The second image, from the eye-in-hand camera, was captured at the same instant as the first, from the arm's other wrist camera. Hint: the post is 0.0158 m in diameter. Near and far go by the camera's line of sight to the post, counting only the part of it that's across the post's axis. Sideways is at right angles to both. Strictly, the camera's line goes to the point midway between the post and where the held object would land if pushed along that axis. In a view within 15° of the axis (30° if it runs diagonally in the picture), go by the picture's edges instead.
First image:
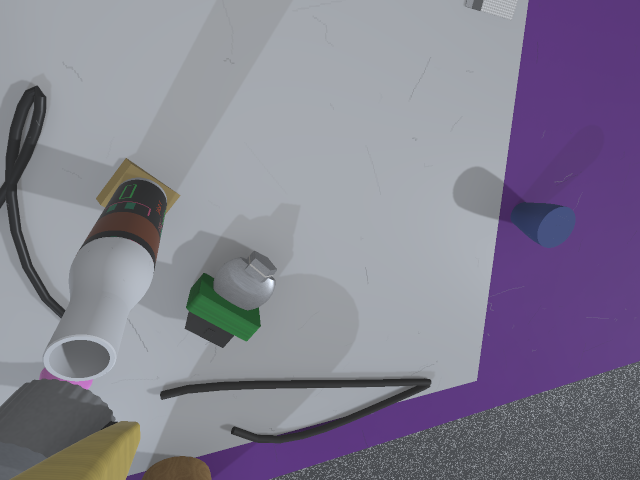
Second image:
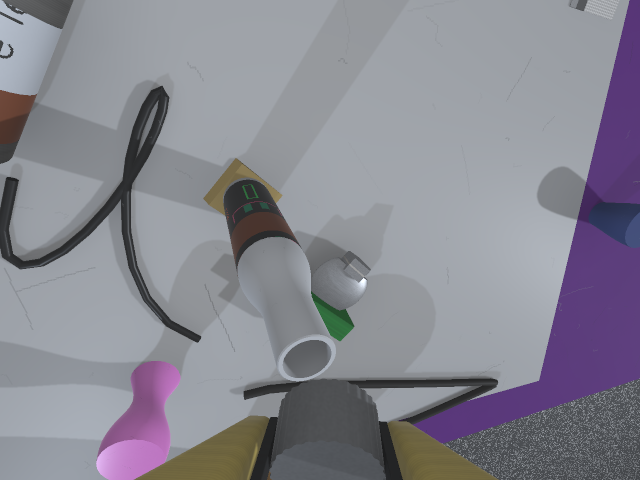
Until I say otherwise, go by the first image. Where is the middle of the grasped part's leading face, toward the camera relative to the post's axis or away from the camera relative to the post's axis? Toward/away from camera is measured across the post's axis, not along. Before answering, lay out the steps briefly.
The first image: leading end at (66, 412), post at (80, 359)
The second image: leading end at (328, 412), post at (307, 359)
Let g be the gap along the axis, d the offset away from the first image's camera, and s the offset to the right in the first image
s ≈ 1.2 mm
In the first image it looks 11.0 mm out along the axis: 0.71 g + 0.7 d - 0.01 s = 11.0
In the second image it looks 0.1 mm across the axis (right is positive): -0.69 d + 0.73 s = 0.1
Solving: g = 14.4 mm, d = 1.1 mm
So: away
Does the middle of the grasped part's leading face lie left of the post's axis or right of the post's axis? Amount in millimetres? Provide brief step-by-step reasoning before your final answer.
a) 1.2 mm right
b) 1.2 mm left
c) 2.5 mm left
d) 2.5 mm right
Leading end at (66, 412), post at (80, 359)
Gap along the axis ≈ 14.3 mm
Pushed straight on, it lands at (84, 363)
Its miss has a component of 5.6 px right
Scale that way ≈ 4.58 px/mm
Offset = 5.6 / 4.58 = 1.2 mm
So: a
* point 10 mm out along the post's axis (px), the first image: (67, 392)
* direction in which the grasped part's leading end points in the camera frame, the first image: [0.04, -0.45, 0.89]
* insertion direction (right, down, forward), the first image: [-0.32, -0.45, 0.84]
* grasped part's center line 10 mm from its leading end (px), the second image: (327, 460)
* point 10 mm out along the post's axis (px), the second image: (320, 392)
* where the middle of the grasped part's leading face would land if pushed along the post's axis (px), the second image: (309, 363)
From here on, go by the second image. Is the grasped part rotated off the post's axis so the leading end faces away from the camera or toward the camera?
away
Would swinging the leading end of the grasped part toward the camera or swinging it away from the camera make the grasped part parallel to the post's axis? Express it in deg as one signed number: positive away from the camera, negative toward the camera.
-6
